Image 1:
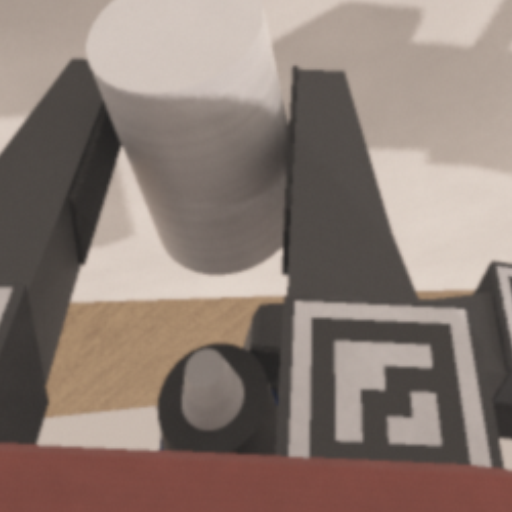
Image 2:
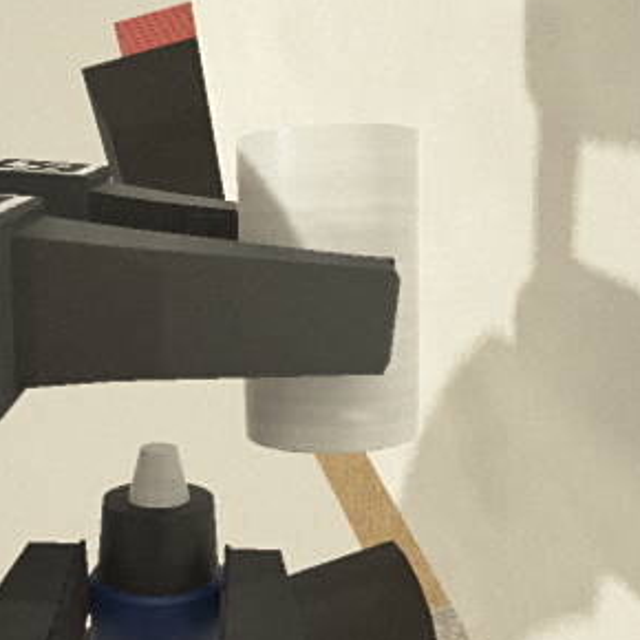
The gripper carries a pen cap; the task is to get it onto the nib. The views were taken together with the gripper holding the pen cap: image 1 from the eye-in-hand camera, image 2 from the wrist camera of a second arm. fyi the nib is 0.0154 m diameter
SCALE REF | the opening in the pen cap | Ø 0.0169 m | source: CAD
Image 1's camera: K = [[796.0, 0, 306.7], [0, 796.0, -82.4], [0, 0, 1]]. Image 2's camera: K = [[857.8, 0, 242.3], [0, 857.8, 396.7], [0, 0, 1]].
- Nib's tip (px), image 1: [204, 367]
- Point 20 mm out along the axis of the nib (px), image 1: [175, 263]
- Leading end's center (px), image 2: [332, 433]
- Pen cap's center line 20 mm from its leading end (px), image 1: [201, 110]
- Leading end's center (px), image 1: [230, 207]
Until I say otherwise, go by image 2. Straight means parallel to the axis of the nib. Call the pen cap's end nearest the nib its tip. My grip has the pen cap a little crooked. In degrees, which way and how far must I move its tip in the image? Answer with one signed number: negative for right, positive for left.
4°
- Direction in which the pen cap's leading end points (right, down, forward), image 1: [0.13, 0.82, 0.56]
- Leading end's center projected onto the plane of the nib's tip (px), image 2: [331, 455]
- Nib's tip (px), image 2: [159, 447]
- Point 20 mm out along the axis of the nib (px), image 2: [160, 284]
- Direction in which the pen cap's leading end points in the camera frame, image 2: [0.04, 0.98, 0.17]
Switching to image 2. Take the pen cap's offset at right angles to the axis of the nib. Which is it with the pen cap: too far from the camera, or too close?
Too close to the camera, 1.6 mm.
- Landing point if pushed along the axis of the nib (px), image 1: [233, 219]
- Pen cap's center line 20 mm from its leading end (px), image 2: [329, 266]
